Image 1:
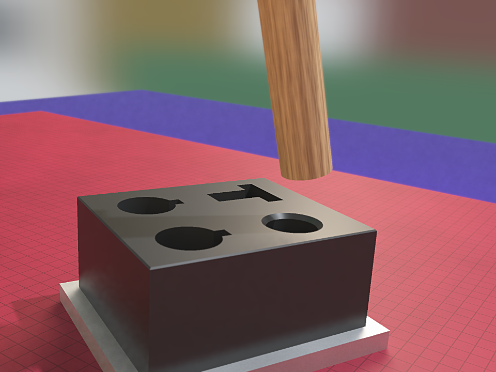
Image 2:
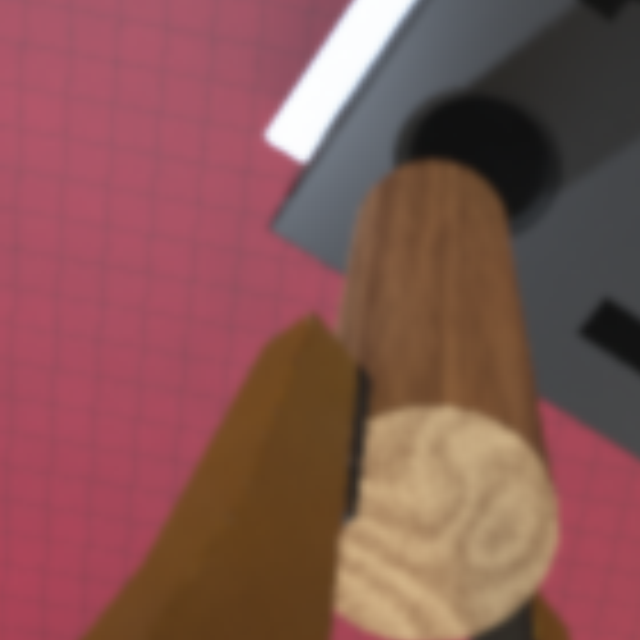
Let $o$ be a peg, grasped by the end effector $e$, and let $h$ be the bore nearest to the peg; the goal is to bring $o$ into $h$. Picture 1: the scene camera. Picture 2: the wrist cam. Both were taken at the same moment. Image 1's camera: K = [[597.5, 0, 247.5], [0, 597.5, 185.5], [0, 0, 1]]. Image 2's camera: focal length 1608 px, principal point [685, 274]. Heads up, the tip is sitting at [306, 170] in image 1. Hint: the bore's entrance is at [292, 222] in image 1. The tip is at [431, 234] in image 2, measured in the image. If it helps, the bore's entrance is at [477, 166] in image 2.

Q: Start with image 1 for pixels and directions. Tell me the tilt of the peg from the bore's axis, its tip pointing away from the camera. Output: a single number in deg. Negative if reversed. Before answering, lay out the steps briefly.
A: If it were straight, the peg would be seen about 76° from end-on
It's seen about 69° from end-on
Its tail end leans 76 - 69 = 7° toward the camera, so its tip points away from the camera
=> +7
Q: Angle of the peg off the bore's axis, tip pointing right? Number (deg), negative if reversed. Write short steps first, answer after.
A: Tip at [306, 170]
50 mm back along its center line: [291, 44]
If it were straight, that would be at [317, 42]
The difference has a component of 25.4 px left
At about 2.69 px/mm, that's 25.4 / 2.69 = 9.4 mm
Its tail end leans asin(9.4 / 50) = 11° that way, so its tip points right
=> +11
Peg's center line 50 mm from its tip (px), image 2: [431, 348]
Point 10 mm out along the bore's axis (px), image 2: [470, 192]
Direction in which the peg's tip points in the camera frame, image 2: [-0.15, -0.27, 0.95]
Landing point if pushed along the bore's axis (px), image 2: [452, 173]
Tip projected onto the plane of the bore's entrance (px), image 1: [302, 223]
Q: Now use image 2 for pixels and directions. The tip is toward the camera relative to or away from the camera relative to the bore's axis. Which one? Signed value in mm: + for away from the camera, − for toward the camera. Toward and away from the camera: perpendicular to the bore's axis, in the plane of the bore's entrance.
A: +2.4
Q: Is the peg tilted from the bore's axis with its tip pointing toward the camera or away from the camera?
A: Away
